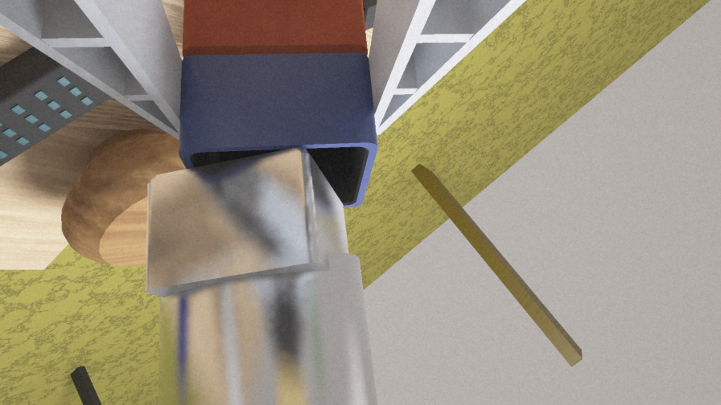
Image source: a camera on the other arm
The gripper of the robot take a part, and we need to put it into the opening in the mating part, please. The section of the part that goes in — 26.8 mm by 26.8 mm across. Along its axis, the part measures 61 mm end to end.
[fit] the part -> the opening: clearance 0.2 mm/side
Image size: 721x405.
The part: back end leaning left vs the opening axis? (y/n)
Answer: no

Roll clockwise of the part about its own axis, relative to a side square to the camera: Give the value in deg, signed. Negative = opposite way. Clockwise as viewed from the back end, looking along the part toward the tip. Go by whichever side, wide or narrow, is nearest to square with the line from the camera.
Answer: -20

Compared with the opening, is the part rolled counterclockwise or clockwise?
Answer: counterclockwise

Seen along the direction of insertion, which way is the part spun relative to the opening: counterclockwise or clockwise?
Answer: It's spun counterclockwise.

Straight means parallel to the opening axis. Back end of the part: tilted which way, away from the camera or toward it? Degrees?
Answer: Toward the camera, 2°

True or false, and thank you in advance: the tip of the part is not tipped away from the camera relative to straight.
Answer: False
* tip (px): (255, 189)
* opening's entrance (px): (284, 183)
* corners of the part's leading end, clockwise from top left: (149, 176), (304, 145), (339, 200), (219, 222)
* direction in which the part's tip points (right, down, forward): [-0.12, -0.93, 0.35]
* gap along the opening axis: 0.0009 m
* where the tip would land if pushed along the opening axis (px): (255, 185)
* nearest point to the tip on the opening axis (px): (284, 187)
